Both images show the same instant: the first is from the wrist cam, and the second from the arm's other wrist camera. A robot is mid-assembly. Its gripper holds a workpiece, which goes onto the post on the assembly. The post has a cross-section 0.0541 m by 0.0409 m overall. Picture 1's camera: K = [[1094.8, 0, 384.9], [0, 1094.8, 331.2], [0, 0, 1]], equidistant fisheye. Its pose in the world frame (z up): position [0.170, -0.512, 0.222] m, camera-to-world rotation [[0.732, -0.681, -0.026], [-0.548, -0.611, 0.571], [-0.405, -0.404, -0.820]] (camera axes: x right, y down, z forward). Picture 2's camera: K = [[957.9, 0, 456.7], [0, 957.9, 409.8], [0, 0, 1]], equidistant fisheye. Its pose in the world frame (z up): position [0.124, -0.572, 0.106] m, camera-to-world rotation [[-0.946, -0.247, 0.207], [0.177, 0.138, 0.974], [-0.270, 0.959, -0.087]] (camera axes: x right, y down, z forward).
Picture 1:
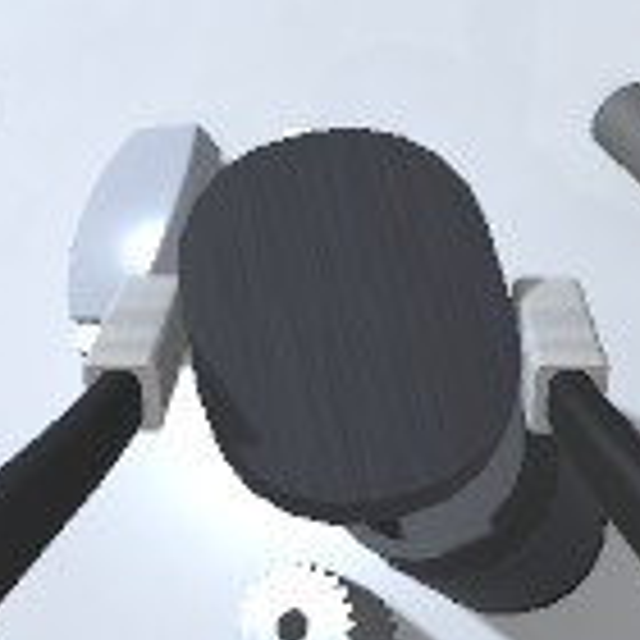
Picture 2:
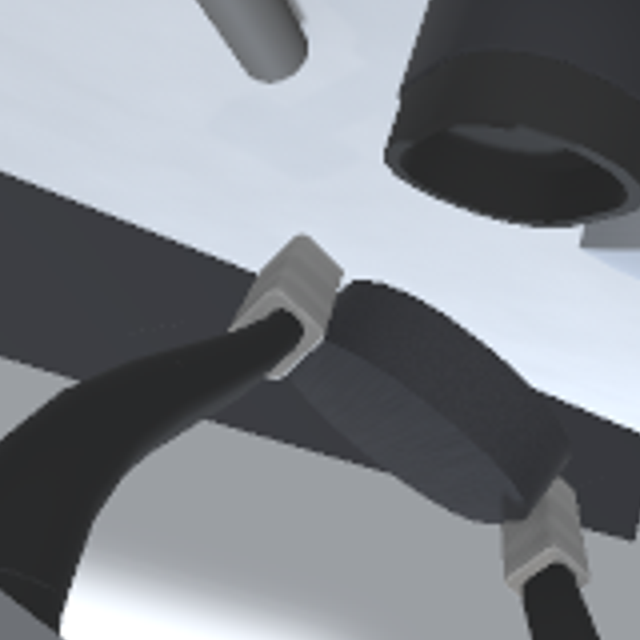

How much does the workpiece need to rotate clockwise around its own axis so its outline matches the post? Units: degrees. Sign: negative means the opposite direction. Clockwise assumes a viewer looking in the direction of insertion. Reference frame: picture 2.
12.8
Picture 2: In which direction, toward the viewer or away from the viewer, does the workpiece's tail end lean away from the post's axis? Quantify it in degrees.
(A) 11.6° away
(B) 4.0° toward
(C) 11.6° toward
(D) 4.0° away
C
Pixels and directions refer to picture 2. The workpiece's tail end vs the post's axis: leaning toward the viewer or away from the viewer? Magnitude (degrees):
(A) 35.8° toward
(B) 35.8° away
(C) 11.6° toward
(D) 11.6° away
C
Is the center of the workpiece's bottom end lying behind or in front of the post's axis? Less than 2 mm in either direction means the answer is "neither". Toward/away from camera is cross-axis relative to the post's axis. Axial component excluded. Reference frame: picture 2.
in front
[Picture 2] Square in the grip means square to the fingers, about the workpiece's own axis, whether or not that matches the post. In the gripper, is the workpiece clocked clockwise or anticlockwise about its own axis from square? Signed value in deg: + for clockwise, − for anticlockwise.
-12.8
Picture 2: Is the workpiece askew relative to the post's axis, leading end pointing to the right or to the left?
right
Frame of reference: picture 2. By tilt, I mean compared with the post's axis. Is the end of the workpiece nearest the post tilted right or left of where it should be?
right
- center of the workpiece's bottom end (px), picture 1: [348, 335]
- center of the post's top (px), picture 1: [428, 414]
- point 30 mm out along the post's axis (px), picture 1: [358, 350]
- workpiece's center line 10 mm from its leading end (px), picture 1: [345, 306]
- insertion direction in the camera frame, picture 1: [0.40, 0.40, 0.82]
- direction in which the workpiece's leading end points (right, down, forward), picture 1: [0.00, 0.42, 0.91]
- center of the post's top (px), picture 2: [508, 179]
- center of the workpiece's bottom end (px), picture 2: [440, 383]
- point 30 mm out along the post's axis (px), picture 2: [463, 337]
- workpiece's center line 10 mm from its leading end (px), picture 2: [405, 429]
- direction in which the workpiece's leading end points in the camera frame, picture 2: [0.58, -0.76, 0.27]
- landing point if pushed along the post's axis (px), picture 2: [501, 172]
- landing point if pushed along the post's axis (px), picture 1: [442, 422]
